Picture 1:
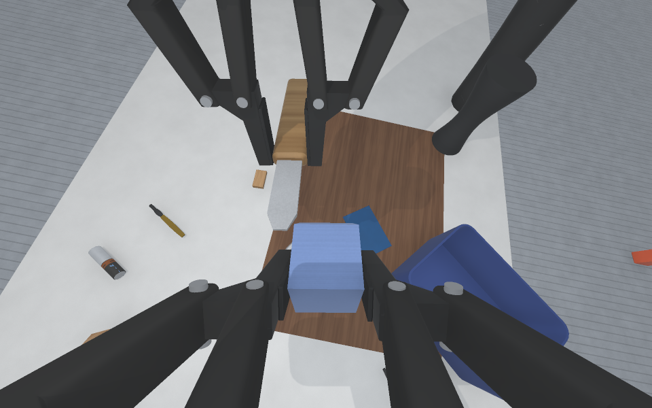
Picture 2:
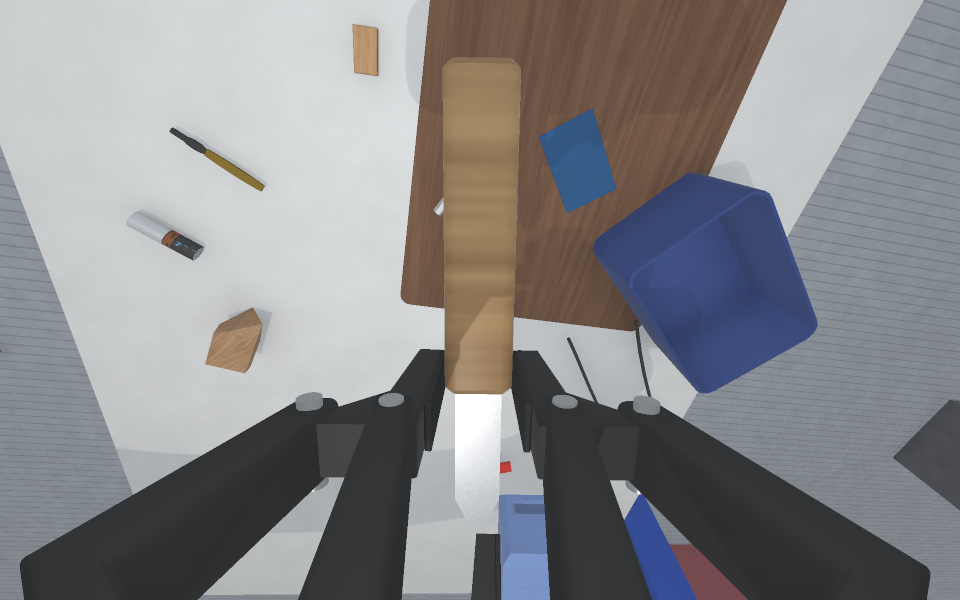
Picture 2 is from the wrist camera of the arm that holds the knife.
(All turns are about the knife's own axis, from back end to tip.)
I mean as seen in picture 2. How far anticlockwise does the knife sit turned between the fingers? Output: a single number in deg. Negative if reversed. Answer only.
0

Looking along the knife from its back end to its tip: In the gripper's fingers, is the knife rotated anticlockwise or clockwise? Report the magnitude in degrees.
0°
